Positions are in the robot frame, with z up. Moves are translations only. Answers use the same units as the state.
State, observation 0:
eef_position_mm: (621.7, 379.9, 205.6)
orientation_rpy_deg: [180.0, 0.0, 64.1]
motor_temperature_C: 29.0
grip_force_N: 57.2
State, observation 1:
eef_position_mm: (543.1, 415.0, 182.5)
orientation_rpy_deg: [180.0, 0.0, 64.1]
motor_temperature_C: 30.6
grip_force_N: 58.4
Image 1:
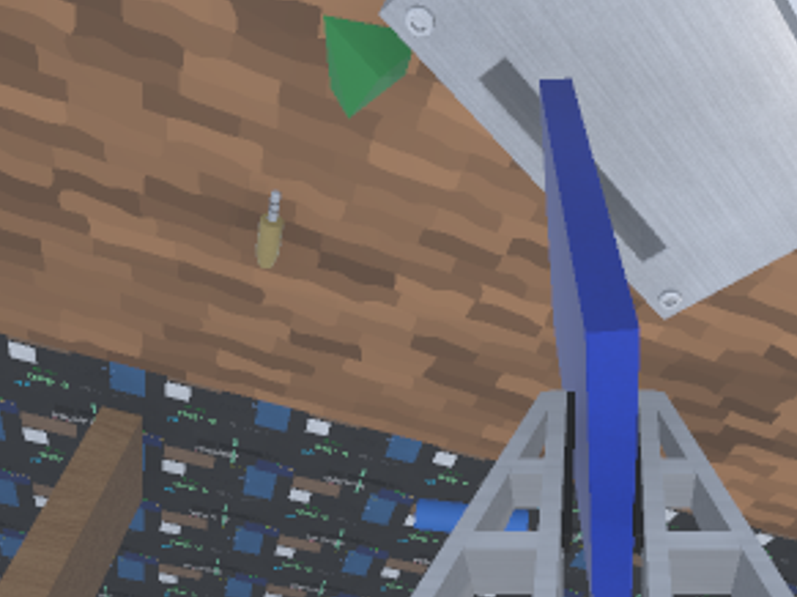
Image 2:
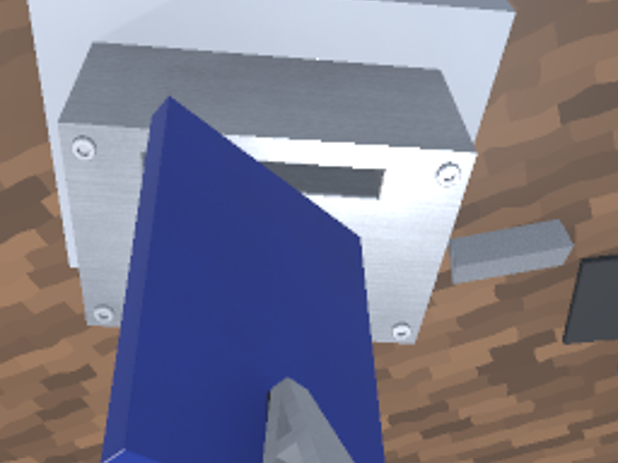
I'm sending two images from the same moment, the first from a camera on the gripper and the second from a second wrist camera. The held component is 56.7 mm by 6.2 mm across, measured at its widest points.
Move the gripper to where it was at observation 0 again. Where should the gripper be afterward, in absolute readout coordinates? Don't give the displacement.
(621.7, 379.9, 205.6)

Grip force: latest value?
58.4 N

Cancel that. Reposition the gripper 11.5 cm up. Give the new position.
(543.1, 415.0, 297.5)

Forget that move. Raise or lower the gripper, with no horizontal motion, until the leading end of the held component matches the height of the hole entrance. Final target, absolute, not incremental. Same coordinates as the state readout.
(543.1, 415.0, 171.2)
